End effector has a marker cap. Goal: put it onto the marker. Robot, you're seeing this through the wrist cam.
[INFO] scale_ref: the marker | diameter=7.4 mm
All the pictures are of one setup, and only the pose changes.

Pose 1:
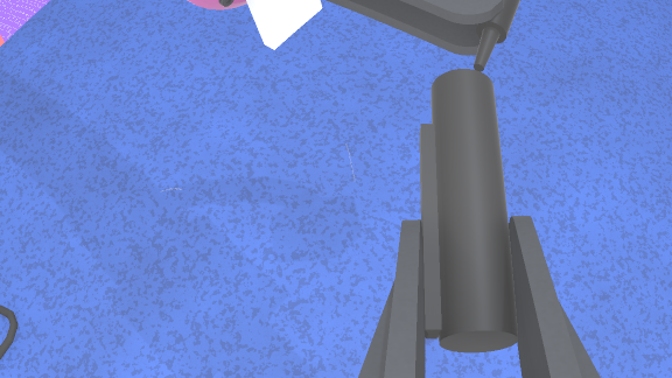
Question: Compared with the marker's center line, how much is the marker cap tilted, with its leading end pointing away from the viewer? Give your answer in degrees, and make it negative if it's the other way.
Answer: 7
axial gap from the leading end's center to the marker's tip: 6 mm

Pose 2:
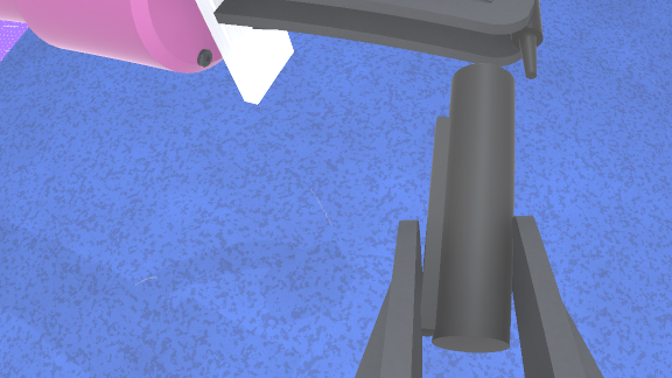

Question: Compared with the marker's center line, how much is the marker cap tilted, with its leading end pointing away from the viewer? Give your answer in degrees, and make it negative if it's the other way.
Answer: -2
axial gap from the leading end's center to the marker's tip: 3 mm

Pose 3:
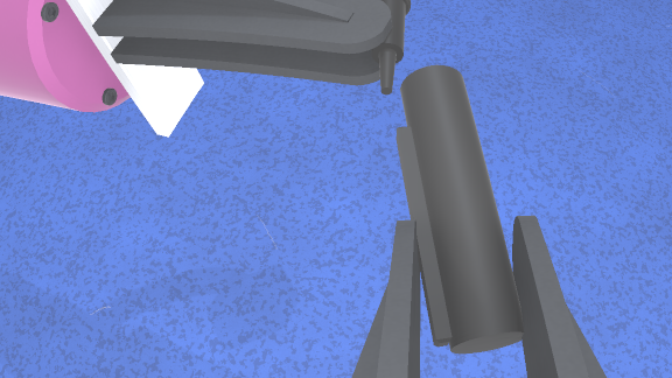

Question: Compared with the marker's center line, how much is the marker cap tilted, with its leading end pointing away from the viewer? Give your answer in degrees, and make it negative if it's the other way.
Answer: -3
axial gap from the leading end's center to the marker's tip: 1 mm

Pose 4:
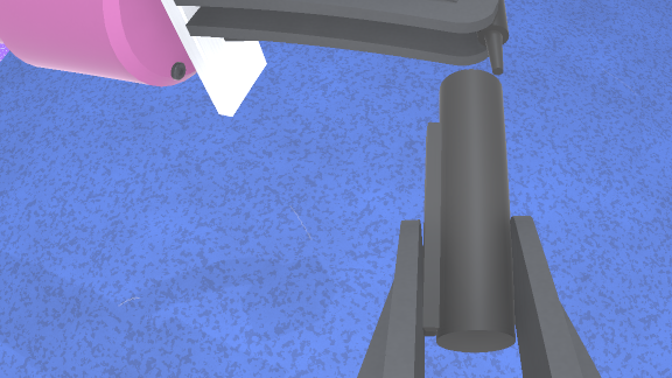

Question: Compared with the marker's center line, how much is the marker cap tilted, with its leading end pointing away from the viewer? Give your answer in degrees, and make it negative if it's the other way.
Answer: 1
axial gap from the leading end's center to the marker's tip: 4 mm

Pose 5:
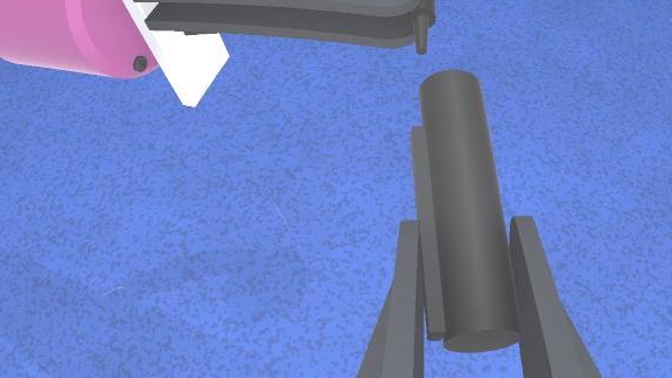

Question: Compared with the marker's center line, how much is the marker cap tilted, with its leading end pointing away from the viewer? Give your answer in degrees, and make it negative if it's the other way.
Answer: 0
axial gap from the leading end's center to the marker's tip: 12 mm

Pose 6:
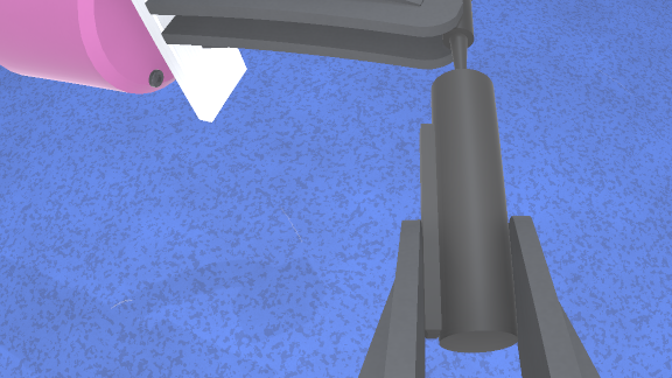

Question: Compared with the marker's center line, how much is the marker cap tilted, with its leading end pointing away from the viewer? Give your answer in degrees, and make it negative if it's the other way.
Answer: 0
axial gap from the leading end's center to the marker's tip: 4 mm

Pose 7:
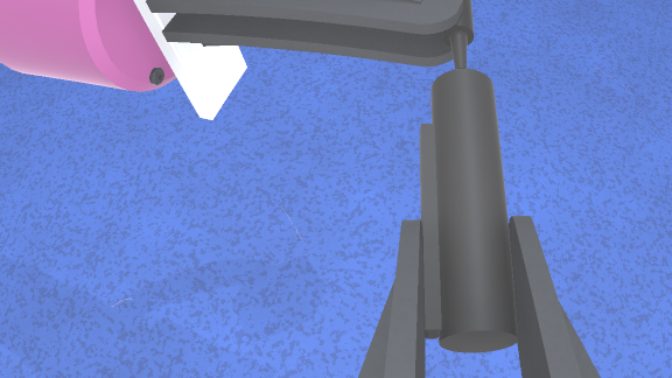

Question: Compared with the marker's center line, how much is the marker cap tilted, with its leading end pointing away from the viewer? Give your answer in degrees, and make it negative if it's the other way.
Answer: 0
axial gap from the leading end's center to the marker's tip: 5 mm

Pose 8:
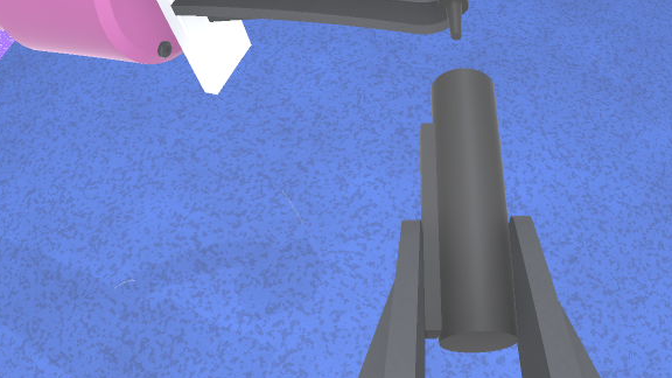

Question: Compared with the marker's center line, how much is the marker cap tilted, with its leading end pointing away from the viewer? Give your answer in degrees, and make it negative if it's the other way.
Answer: 0
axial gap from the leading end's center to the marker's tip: 15 mm
